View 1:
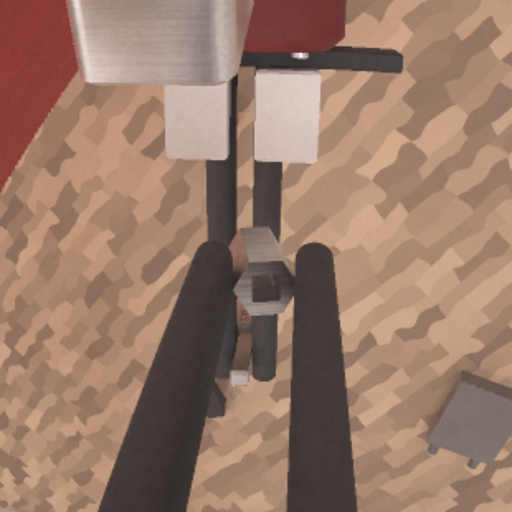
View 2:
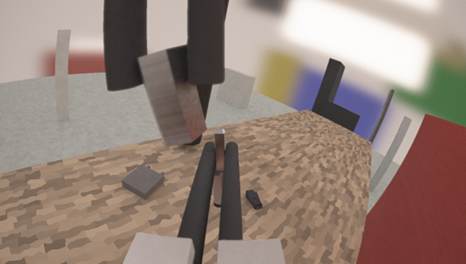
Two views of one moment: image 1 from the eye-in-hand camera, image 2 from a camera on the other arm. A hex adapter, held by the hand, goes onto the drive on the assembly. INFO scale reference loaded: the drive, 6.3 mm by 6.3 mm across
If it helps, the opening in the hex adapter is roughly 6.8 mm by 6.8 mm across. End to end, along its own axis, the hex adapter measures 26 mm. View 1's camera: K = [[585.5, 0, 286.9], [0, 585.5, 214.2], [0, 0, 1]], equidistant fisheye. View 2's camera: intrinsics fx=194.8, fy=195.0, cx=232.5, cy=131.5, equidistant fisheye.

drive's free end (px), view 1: [239, 380]
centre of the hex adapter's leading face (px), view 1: [254, 250]
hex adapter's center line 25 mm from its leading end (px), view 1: [265, 286]
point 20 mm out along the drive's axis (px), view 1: [233, 412]
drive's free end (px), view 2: [219, 129]
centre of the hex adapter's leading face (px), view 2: [183, 134]
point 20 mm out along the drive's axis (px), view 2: [218, 99]
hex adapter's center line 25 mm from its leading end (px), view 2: [161, 55]
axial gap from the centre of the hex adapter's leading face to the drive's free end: 0.0276 m
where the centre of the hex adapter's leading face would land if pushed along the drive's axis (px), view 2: [193, 196]
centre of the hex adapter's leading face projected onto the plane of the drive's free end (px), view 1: [261, 221]
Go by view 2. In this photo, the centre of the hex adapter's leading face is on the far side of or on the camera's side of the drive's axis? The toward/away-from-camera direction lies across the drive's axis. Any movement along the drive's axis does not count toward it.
camera's side
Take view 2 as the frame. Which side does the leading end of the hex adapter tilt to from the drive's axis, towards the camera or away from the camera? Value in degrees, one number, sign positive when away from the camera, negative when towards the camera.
-2
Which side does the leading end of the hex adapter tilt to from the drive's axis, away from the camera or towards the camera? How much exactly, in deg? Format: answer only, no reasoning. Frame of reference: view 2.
towards, 2 degrees
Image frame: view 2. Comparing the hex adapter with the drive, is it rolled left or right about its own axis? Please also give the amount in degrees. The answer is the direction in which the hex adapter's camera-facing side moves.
right, 2 degrees
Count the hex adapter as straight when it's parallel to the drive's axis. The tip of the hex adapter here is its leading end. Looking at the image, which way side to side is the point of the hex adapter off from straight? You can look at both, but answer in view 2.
Right
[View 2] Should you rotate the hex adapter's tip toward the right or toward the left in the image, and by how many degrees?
Toward the left, 10°
